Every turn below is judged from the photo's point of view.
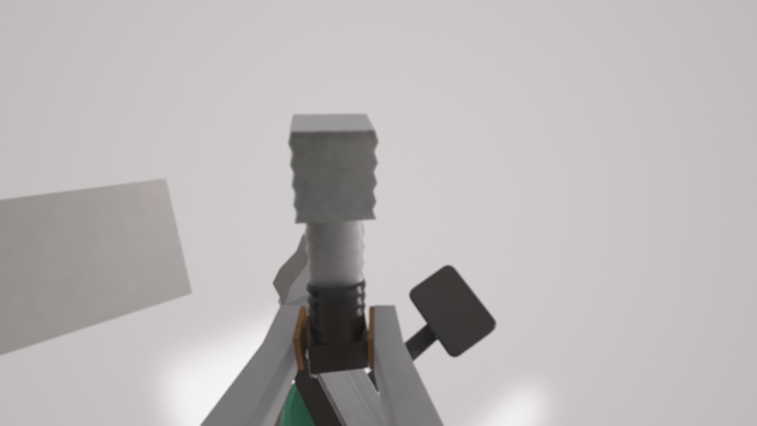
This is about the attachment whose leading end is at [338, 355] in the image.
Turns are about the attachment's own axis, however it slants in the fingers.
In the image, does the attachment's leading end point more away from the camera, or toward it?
Away
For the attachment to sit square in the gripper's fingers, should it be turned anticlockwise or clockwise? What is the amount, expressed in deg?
9 degrees clockwise
